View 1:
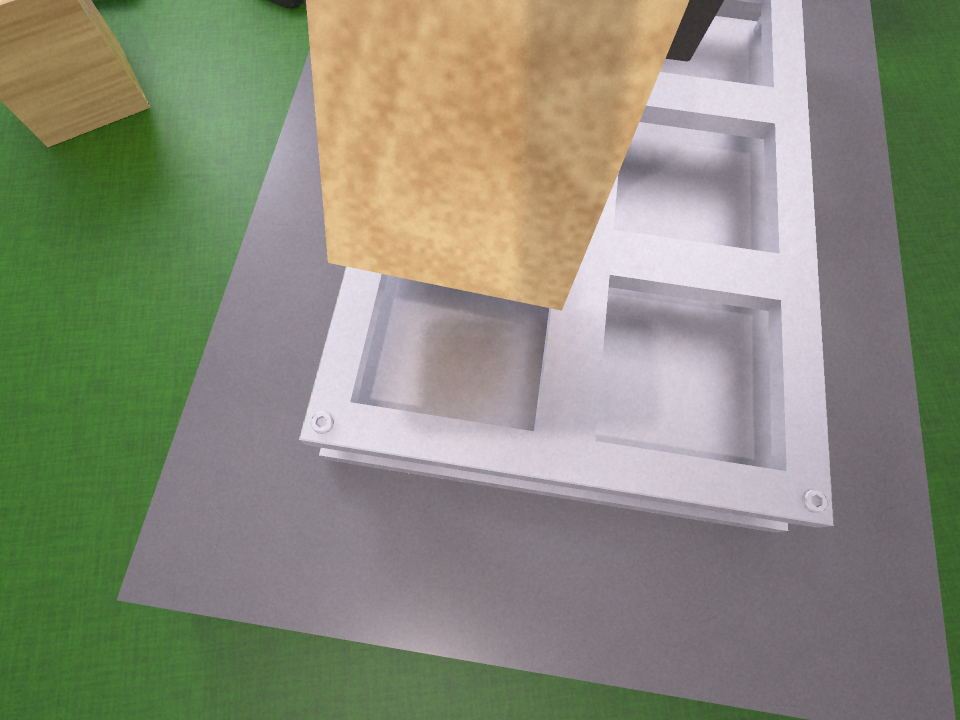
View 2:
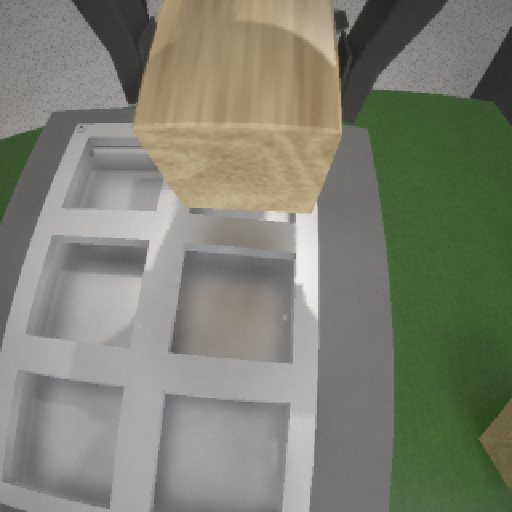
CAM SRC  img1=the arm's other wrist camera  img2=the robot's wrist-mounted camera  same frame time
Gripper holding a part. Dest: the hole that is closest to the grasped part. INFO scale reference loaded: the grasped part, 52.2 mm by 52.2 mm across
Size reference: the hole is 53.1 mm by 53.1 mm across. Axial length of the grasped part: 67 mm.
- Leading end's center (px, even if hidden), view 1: (462, 215)
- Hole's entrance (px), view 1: (458, 331)
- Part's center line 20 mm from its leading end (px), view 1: (474, 143)
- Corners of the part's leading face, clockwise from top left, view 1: (386, 137), (565, 176), (556, 309), (333, 263)
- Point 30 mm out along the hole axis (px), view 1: (456, 283)
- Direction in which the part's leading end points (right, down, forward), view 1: [-0.15, 0.59, 0.80]
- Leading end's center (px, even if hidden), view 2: (251, 153)
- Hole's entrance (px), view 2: (246, 176)
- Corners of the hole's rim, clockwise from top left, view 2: (202, 138), (295, 147), (295, 223), (188, 213)
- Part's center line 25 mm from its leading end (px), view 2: (248, 124)
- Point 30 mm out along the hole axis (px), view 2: (249, 136)
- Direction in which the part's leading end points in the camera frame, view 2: [0.09, 0.07, 0.99]
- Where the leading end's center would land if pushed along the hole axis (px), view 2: (246, 201)
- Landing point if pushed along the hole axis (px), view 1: (463, 282)

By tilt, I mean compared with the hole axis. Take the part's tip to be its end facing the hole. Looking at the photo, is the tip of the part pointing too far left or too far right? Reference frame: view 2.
It's pointing too far right.

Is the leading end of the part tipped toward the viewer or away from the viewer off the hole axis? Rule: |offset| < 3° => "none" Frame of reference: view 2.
Away

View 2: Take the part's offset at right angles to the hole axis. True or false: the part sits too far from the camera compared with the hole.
False

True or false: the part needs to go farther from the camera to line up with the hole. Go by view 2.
True
